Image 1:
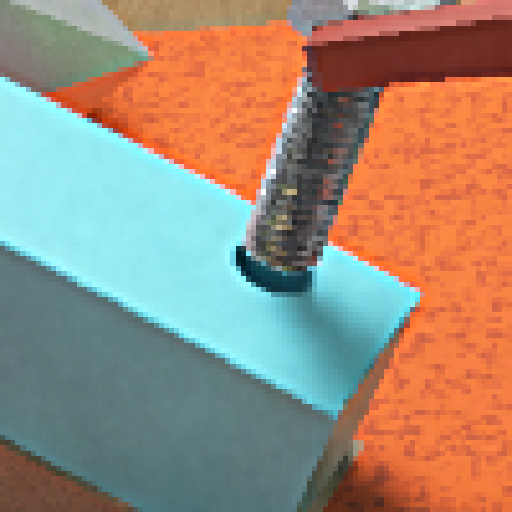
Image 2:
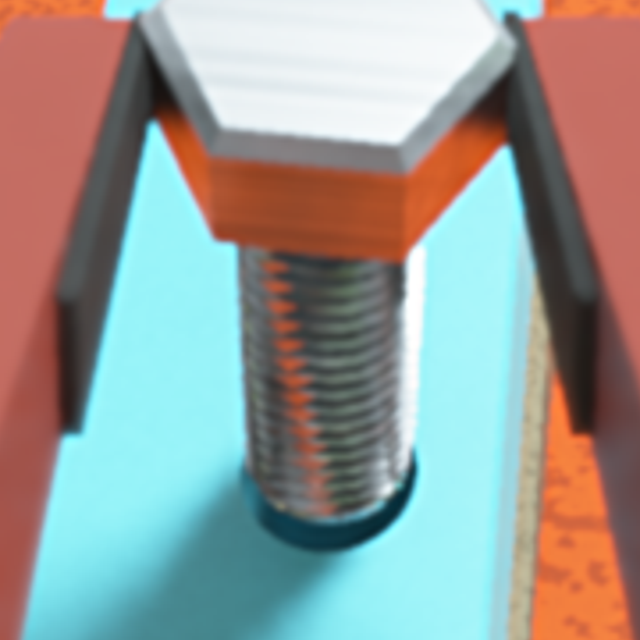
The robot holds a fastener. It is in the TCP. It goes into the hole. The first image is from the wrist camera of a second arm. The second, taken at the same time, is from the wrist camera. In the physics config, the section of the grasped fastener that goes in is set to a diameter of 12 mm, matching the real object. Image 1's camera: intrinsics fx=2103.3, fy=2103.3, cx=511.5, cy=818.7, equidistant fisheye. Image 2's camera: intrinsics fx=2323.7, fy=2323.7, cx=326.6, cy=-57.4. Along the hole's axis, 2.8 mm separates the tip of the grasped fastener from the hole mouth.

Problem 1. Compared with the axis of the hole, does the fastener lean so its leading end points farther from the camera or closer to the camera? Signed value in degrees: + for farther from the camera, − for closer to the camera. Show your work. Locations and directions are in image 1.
If it were straight, the fastener would be seen about 55° from end-on
It's seen about 59° from end-on
Its tail end leans 59 - 55 = 4° farther from the camera, so its leading end points closer to the camera
=> -4
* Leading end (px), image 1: (280, 251)
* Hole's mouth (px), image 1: (274, 266)
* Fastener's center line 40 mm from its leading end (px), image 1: (369, 14)
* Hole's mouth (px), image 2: (329, 470)
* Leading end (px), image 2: (327, 450)
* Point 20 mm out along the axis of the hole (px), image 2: (308, 321)
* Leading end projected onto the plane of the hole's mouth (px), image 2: (330, 470)
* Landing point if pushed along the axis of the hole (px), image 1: (274, 266)
